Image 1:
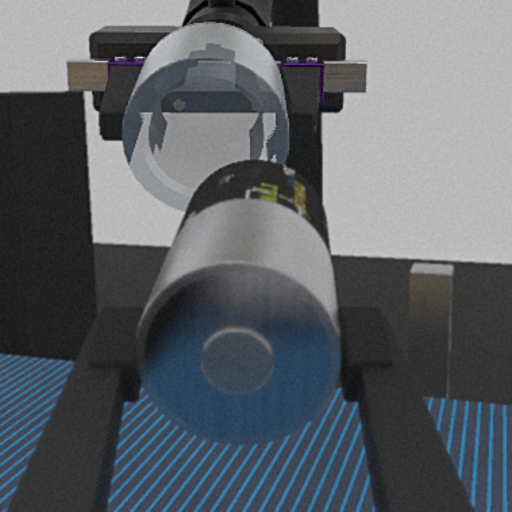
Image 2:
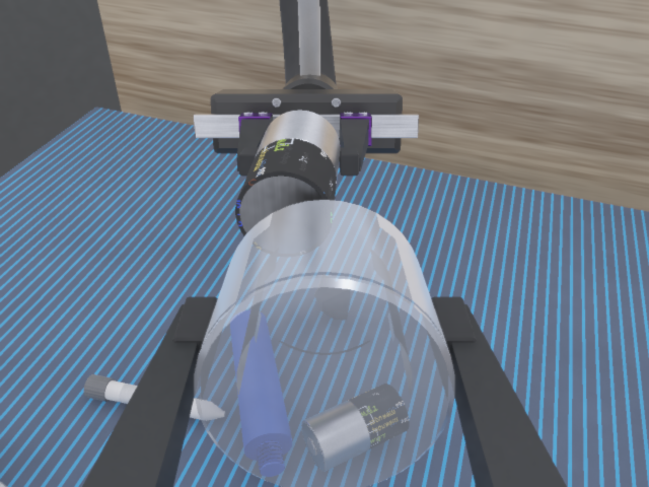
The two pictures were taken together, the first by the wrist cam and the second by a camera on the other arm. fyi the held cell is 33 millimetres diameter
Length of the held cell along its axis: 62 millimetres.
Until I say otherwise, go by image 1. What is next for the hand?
Swing the held cell's back end 4° right and 8° away from the camera, pivoting on its tip. Move the held cell 13.7 mm left. Then guide it straight in.
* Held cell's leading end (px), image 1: (255, 228)
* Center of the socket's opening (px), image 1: (206, 140)
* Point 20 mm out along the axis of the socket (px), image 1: (203, 167)
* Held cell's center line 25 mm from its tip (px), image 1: (250, 270)
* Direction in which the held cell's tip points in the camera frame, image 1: [0.05, -0.35, 0.93]
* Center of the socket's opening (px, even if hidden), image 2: (324, 291)
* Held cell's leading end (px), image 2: (283, 216)
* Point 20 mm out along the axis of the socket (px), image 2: (324, 258)
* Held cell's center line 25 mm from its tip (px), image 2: (292, 184)
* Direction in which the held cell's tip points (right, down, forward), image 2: [-0.06, 0.52, -0.85]
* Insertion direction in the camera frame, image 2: [0.00, 0.40, -0.92]
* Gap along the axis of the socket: 54.5 mm
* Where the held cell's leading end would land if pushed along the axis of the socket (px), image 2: (270, 293)
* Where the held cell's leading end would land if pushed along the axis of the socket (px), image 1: (253, 142)
